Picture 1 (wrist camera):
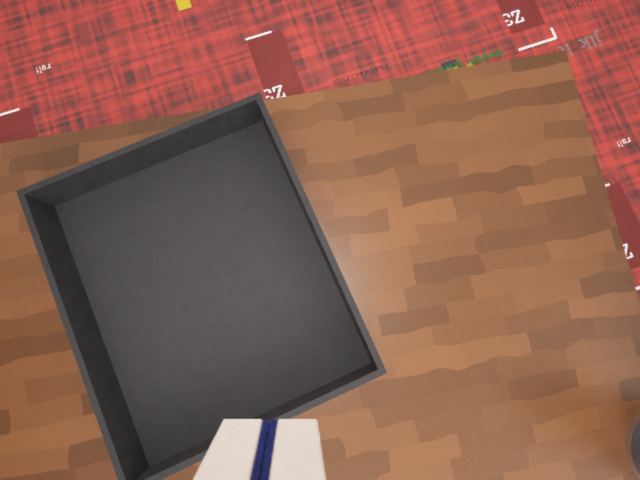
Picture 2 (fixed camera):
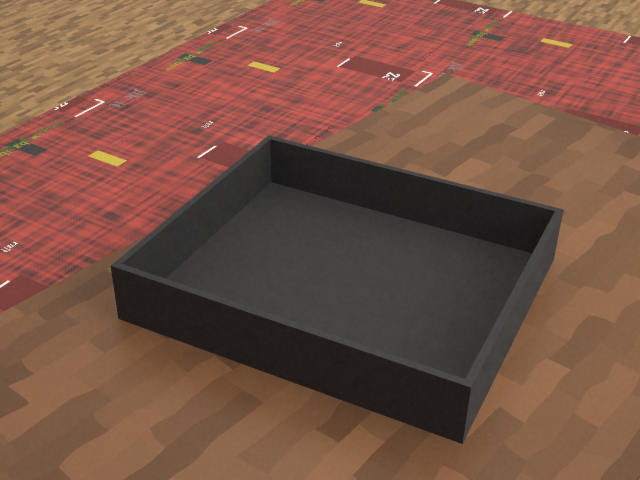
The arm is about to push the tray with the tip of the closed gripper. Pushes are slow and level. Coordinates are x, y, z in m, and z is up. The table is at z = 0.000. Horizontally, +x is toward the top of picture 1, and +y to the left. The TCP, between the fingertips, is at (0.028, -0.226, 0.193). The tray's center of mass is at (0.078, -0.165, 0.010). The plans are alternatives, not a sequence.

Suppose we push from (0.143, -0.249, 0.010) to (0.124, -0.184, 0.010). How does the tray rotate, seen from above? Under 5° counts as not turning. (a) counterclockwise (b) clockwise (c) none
a

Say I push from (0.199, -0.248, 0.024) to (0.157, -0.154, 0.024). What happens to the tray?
It slides, and turns counterclockwise by about 25° (seen from above).

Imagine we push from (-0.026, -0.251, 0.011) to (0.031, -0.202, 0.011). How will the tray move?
It slides along with almost no turn.
